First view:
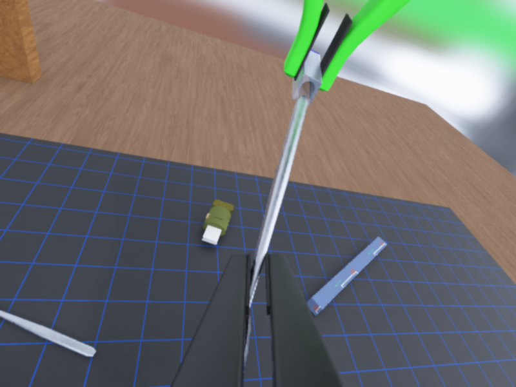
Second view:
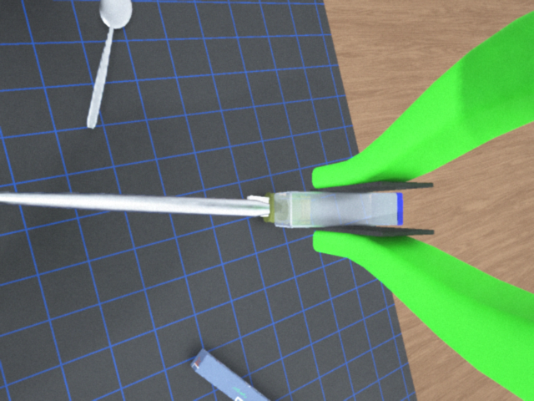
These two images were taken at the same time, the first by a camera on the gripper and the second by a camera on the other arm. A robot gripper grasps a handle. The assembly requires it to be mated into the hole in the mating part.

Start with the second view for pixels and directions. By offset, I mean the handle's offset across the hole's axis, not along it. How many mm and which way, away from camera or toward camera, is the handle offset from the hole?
3.3 mm away from the camera.
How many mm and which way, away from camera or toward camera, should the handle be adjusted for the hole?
3.3 mm toward the camera.
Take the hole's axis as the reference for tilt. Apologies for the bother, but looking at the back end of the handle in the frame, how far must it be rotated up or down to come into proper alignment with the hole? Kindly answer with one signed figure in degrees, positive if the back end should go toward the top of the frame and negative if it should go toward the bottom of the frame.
-3°
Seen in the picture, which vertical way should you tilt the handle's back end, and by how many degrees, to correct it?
Down, 3°
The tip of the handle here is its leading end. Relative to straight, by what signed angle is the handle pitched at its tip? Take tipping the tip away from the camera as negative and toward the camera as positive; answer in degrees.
+17°
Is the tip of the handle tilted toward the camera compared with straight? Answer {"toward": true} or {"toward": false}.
{"toward": true}
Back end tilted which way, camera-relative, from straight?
Away from the camera.
